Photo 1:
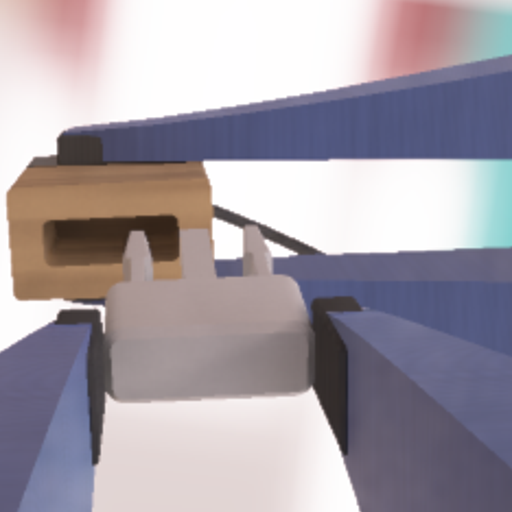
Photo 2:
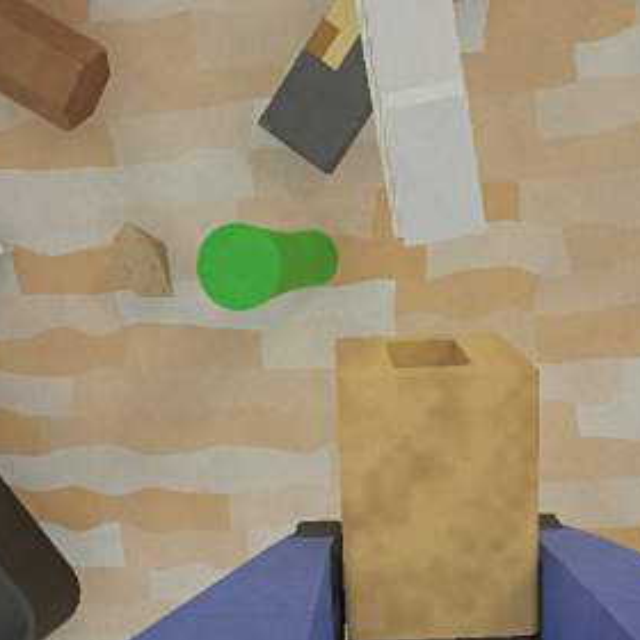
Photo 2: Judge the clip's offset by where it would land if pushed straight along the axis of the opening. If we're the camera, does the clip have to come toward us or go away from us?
away from us
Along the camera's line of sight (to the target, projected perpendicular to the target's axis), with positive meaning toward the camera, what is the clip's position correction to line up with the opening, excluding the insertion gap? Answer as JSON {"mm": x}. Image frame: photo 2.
{"mm": -13}
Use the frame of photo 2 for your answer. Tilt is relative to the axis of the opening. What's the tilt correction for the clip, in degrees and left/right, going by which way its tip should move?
8° left
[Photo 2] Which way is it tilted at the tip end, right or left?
right
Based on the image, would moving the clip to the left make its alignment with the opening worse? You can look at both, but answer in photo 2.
No
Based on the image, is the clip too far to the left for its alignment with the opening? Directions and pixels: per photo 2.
No
